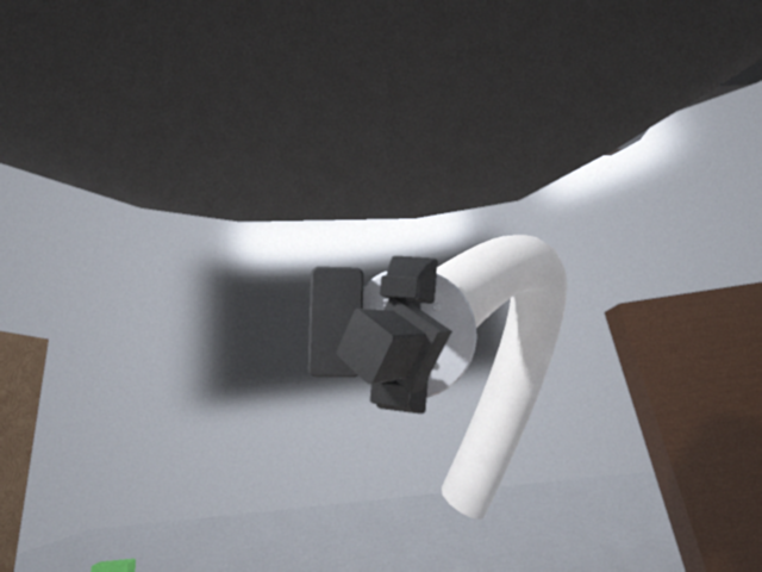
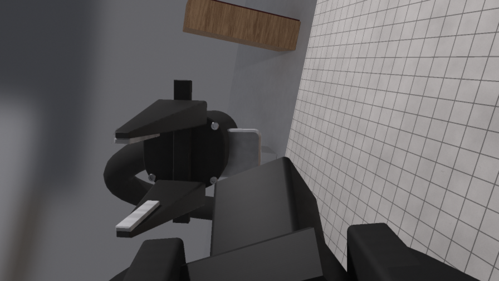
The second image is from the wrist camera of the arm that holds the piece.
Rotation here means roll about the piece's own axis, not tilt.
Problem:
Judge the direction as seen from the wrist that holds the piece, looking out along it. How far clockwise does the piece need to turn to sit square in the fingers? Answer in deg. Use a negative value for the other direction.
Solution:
26

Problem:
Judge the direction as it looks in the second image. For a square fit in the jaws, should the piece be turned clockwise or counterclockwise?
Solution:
clockwise

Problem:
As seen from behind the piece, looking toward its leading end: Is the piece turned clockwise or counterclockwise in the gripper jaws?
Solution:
counterclockwise

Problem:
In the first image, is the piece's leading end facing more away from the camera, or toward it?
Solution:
toward

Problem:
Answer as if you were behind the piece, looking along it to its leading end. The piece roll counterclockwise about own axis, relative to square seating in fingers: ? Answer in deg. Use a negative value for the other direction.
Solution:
26
